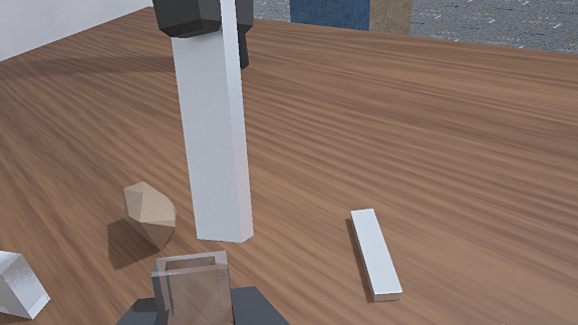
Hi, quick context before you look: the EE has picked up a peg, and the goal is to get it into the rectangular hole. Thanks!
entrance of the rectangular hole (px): [190, 263]
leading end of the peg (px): [225, 238]
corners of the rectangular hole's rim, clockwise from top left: [166, 261], [214, 255], [215, 264], [164, 270]
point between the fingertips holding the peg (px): [209, 35]
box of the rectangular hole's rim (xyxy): [164, 255, 215, 270]
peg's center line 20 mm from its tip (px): [216, 155]
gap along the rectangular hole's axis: 8 mm
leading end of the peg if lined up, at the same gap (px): [186, 235]
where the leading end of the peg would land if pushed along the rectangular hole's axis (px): [228, 266]
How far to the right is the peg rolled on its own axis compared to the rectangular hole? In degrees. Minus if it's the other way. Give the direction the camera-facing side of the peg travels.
-34
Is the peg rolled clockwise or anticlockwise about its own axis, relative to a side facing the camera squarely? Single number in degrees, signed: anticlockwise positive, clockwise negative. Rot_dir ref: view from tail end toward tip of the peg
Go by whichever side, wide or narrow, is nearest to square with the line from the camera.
-33
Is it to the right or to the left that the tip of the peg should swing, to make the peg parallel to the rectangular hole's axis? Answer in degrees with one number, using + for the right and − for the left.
0
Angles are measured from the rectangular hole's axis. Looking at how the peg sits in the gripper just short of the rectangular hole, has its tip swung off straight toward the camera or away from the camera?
Its tip has swung 2° toward the camera.
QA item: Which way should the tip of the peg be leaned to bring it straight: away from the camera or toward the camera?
The tip should be leaned 2° away from the camera.
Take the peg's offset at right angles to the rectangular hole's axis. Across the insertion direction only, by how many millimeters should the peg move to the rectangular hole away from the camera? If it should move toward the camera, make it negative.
+6 mm
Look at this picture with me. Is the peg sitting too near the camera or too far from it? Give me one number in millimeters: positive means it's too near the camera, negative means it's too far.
+6 mm
